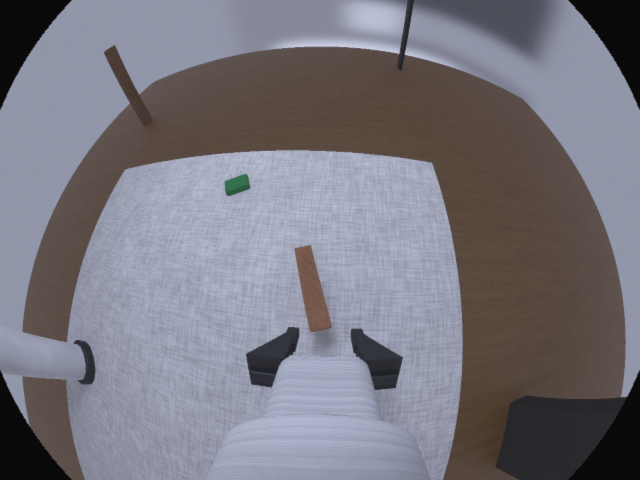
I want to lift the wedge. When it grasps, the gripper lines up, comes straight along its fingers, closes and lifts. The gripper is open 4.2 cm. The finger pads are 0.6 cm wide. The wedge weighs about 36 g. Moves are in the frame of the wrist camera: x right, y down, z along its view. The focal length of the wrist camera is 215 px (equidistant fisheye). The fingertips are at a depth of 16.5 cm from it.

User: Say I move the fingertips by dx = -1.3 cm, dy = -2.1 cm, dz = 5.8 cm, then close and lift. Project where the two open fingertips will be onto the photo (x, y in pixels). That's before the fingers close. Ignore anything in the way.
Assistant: (292, 291) and (331, 292)

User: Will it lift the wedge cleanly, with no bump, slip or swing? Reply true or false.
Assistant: false

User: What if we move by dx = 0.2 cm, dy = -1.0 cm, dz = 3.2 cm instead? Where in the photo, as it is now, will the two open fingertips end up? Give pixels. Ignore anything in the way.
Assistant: (304, 309) and (348, 309)

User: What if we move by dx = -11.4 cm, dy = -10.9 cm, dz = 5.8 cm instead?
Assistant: (206, 211) and (238, 210)
